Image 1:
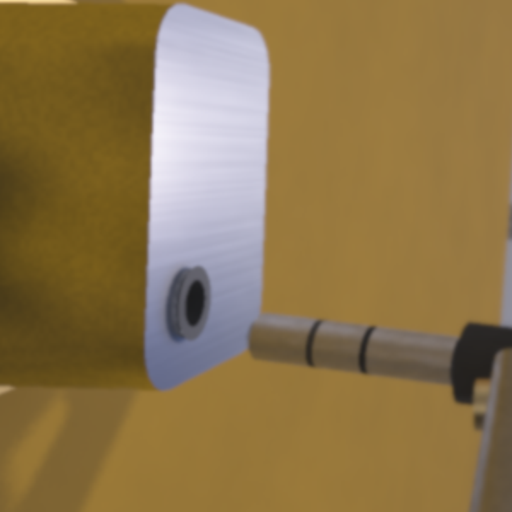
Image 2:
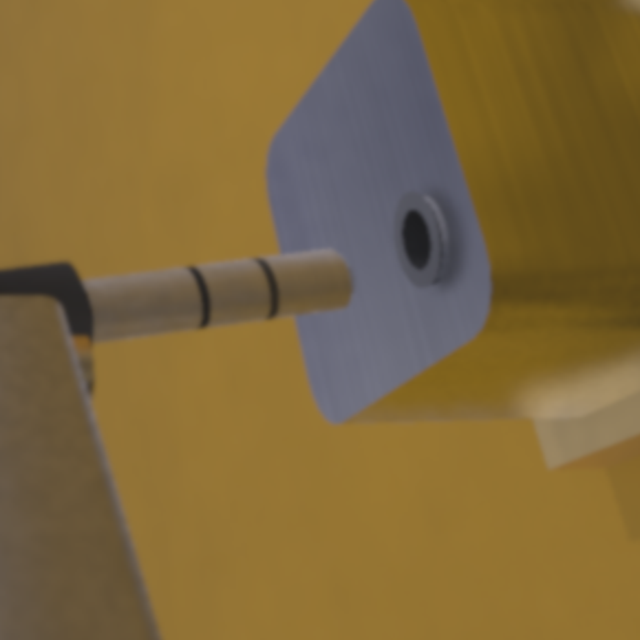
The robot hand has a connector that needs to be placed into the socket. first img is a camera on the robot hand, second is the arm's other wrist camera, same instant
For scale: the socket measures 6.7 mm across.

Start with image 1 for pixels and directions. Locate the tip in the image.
[254, 335]
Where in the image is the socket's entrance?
[194, 303]
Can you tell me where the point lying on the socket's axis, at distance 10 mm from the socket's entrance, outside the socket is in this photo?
[263, 304]
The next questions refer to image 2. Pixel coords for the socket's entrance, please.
[416, 239]
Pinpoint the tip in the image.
[343, 277]
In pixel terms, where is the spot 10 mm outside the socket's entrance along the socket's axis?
[327, 241]
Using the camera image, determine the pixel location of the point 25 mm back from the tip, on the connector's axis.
[120, 307]
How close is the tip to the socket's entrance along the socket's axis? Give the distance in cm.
1.1 cm
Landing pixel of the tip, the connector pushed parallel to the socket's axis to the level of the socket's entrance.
[442, 275]
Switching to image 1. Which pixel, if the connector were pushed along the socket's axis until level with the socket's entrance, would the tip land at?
[177, 333]
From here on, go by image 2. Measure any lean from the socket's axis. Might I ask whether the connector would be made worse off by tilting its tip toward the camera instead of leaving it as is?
No
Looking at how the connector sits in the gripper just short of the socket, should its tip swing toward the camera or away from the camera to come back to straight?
Its tip should swing 6° toward the camera.
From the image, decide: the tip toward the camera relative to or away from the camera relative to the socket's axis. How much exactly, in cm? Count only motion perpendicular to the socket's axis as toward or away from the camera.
Toward, 0.5 cm
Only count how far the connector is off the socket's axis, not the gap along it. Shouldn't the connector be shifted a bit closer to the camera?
No
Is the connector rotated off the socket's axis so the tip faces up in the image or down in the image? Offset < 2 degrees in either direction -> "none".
Up
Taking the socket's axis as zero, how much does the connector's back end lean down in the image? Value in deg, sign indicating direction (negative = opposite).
+5
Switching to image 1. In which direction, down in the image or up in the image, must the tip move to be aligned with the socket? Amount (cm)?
Up, 0.4 cm
